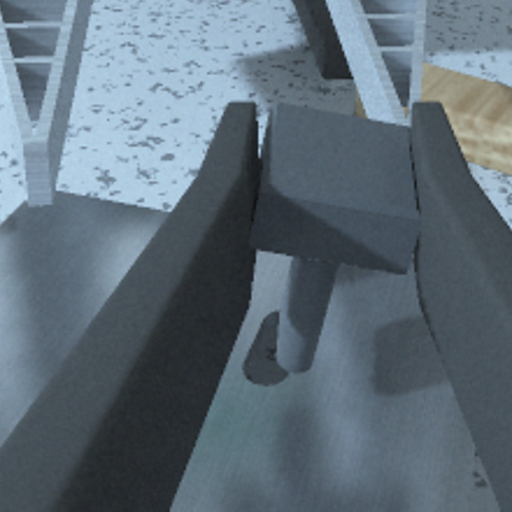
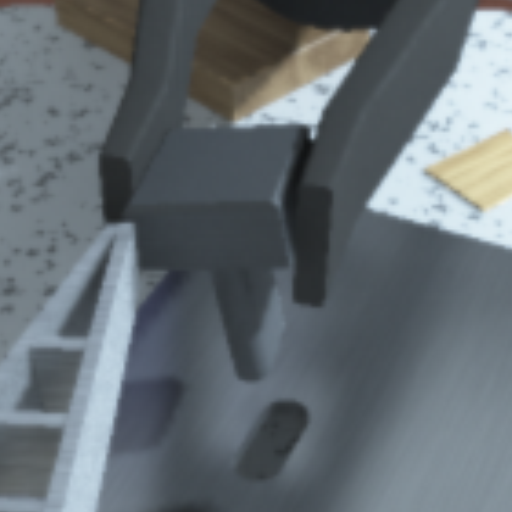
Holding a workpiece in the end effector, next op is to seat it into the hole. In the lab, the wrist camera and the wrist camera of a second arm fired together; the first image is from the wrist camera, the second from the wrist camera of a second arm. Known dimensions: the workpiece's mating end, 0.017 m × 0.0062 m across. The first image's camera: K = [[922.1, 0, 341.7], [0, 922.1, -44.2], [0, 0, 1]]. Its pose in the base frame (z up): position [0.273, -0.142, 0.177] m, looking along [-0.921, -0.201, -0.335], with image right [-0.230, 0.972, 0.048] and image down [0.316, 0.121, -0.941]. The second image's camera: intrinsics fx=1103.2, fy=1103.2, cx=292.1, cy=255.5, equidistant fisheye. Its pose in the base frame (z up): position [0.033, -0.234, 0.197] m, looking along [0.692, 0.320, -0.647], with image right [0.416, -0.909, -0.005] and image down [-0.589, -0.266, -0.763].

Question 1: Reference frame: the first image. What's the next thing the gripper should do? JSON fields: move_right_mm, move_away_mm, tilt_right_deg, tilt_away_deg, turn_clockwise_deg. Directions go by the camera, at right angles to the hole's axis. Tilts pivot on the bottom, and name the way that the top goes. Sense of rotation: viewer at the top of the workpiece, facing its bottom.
{"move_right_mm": -3.4, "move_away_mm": 9.9, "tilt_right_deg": -9, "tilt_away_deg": 3, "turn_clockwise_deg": 14}
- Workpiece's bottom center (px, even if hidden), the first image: (295, 336)
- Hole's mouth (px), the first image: (275, 345)
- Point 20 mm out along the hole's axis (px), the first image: (278, 255)
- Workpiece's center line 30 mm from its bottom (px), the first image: (332, 193)
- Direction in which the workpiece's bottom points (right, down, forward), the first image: [-0.21, 0.90, 0.37]
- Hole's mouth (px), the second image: (271, 439)
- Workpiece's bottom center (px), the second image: (261, 351)
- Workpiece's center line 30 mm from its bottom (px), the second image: (227, 205)
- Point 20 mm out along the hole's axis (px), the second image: (269, 357)
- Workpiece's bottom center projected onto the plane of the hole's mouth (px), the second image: (262, 395)
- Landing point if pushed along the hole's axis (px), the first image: (293, 387)

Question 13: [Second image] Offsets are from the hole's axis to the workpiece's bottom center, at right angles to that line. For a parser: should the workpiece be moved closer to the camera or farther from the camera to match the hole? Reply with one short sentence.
It should be moved closer to the camera.

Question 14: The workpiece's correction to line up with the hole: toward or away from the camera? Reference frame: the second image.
Toward
